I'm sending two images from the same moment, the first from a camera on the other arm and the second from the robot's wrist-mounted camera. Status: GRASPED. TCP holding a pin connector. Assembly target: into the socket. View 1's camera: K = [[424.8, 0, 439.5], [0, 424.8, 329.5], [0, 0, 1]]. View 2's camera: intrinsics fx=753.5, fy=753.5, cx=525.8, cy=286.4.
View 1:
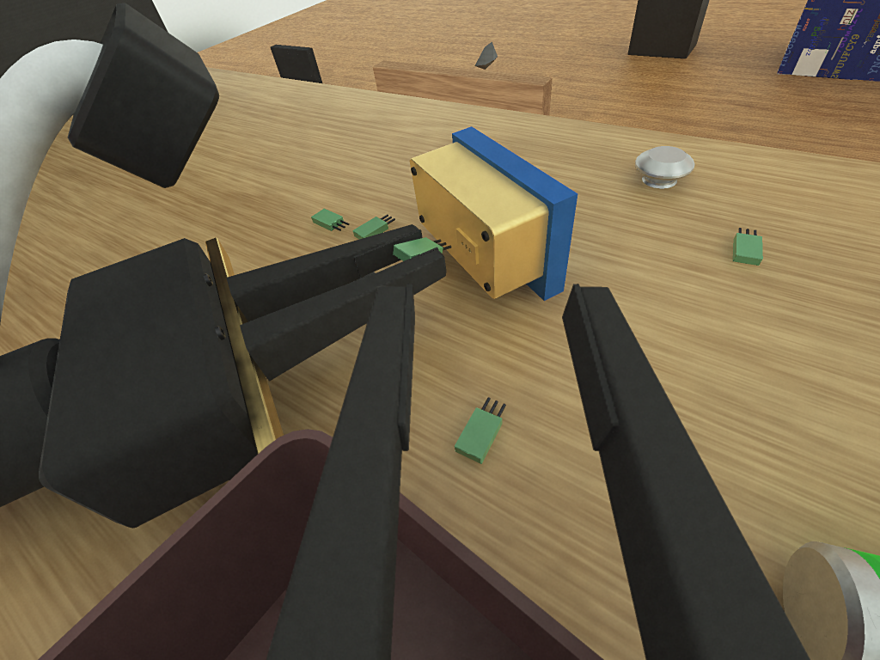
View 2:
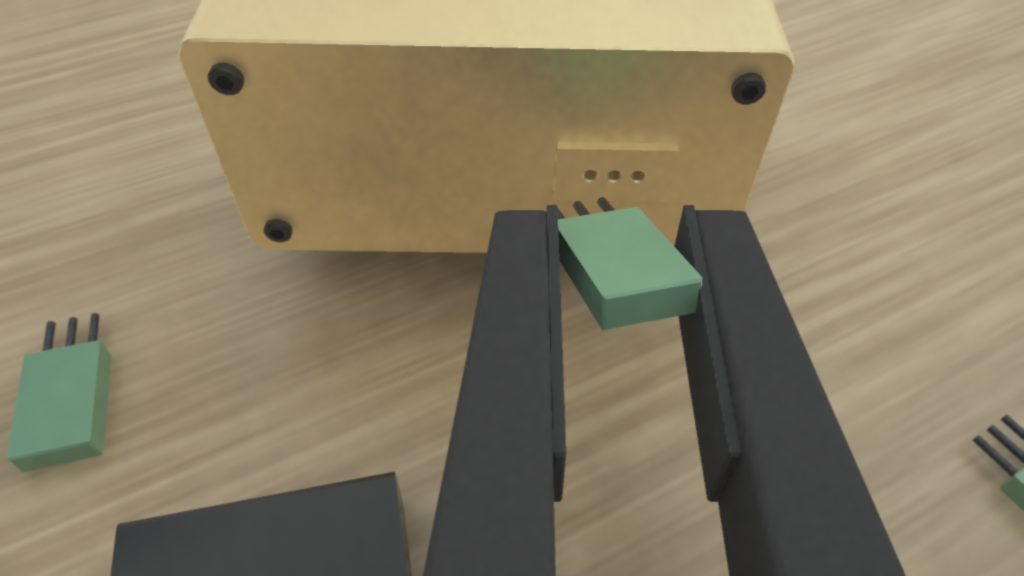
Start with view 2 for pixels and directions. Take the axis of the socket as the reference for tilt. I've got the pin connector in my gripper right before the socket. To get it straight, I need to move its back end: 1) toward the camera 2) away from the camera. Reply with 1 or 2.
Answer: 2
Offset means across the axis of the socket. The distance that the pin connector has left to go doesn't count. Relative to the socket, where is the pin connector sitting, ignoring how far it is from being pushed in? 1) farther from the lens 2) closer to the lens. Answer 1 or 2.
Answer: 2
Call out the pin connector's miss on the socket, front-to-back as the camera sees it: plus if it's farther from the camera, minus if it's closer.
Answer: -2 mm
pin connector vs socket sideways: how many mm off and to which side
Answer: 5 mm, left
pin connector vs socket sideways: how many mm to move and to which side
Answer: 5 mm, right
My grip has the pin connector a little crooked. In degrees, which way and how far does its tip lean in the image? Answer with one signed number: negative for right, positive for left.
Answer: 17.2°
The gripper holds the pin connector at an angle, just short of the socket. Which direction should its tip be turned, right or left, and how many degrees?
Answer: Right, 17.2 degrees
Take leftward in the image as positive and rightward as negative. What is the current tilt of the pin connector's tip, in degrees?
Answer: 17.2°
